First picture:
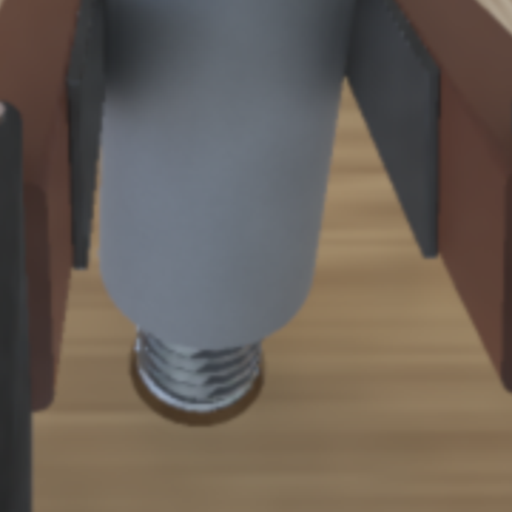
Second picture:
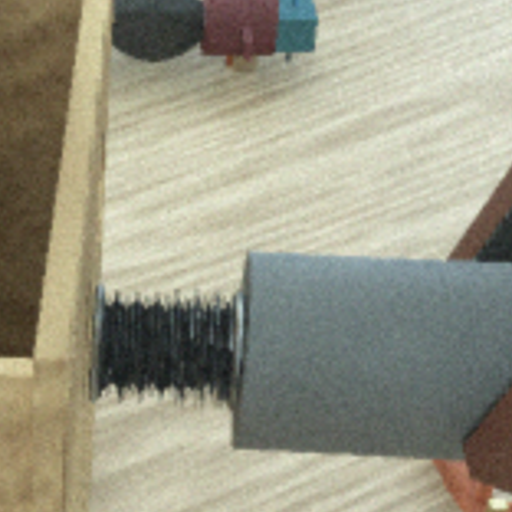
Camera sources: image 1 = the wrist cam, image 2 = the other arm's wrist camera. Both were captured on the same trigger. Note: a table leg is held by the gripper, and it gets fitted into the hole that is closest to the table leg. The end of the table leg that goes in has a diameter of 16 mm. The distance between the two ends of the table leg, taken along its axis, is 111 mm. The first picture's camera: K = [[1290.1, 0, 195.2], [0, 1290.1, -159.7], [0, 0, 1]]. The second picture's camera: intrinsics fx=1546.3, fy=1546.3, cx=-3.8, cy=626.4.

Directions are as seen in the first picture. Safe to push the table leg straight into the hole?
Yes. It's lined up and straight, so guide it straight in.
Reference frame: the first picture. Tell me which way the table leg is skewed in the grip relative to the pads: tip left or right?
Left
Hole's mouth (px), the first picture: [197, 363]
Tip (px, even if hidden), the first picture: [197, 358]
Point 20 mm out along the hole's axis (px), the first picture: [205, 257]
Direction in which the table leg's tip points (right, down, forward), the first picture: [-0.05, 0.84, 0.54]
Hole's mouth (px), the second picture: [86, 342]
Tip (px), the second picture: [92, 343]
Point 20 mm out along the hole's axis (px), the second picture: [239, 349]
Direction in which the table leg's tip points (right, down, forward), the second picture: [-0.99, -0.06, 0.08]
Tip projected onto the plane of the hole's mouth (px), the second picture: [86, 343]
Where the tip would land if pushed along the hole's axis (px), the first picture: [197, 362]
